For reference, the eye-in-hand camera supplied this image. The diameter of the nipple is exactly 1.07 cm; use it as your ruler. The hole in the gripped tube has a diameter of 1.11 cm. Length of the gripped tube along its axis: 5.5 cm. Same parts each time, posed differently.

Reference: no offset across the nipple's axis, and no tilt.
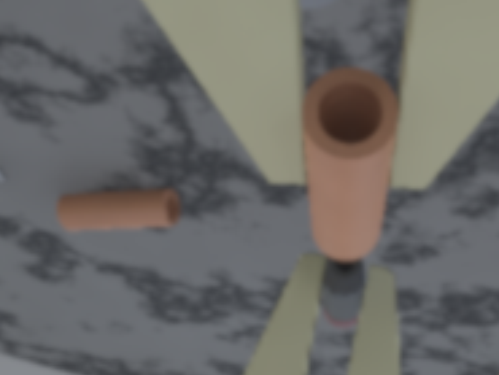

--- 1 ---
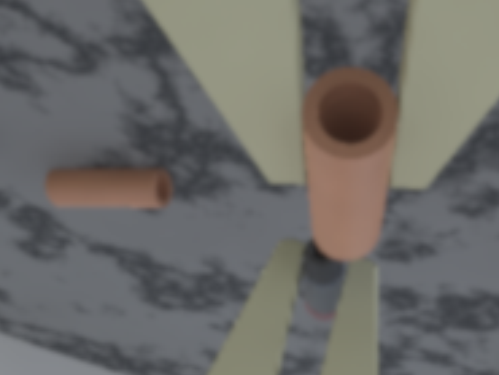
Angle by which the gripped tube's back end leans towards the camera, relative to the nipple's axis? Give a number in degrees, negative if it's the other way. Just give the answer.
0
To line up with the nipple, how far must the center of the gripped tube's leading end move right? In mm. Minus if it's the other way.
-6.1
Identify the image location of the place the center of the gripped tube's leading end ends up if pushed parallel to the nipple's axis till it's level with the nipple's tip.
[345, 250]
